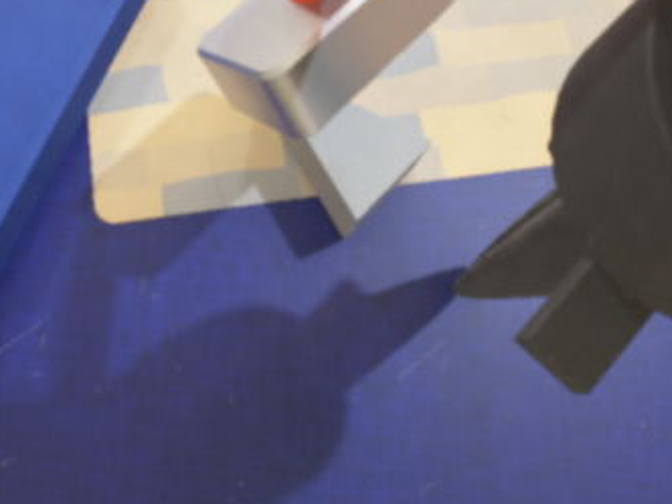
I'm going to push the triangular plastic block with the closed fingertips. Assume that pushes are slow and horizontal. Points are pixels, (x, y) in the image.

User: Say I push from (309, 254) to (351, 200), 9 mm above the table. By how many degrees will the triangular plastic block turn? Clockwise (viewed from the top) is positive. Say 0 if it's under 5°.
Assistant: -30
